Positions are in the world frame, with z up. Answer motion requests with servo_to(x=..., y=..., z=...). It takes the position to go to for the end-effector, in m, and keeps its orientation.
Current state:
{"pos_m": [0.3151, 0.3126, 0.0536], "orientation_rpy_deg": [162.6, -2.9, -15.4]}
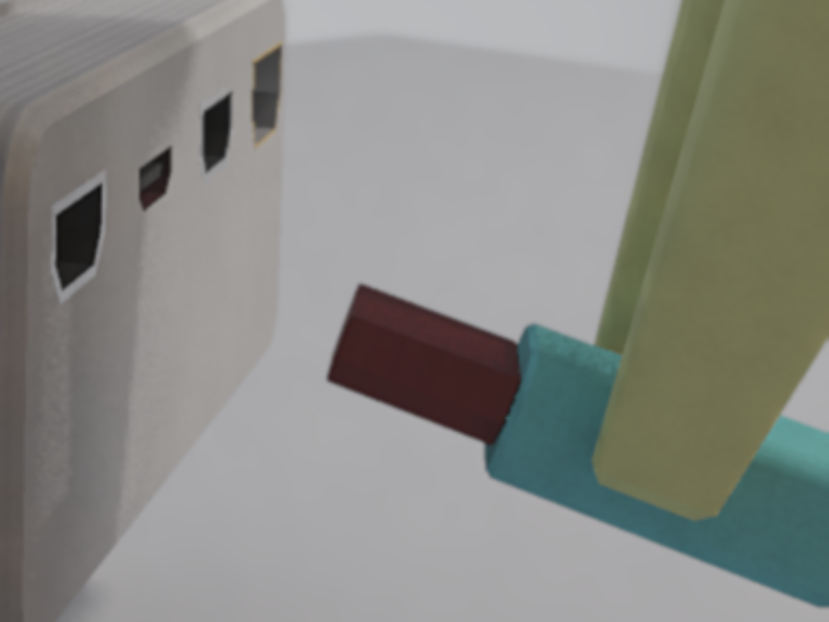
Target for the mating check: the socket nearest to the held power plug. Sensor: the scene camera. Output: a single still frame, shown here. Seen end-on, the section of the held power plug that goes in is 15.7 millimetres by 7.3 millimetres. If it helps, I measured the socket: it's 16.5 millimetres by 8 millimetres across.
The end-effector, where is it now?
[0.3151, 0.3126, 0.0536]
